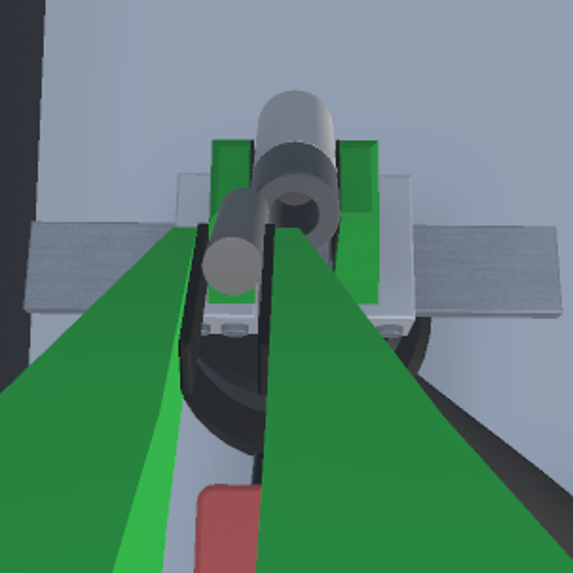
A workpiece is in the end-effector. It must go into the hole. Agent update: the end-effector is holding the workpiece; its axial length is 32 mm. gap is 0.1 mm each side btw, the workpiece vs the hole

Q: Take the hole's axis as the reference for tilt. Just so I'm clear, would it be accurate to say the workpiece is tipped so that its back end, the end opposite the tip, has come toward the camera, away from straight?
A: Yes
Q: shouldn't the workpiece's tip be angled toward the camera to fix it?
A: yes
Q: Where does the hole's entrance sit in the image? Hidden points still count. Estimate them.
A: (294,214)
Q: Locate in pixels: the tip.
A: (244,211)
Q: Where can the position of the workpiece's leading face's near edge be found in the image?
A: (246,187)
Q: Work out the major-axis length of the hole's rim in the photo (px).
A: 50 px
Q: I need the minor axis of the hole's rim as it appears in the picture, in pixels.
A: 45 px
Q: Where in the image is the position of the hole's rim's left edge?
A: (269,213)
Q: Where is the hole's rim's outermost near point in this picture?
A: (296,191)
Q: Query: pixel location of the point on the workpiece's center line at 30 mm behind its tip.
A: (233,262)
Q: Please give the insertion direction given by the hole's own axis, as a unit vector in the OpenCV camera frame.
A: [0.00, -0.41, 0.91]
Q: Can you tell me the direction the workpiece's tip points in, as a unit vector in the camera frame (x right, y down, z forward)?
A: [0.00, -0.22, 0.98]
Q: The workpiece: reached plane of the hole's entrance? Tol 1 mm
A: yes
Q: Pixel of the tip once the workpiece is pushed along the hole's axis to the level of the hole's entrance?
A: (244,209)
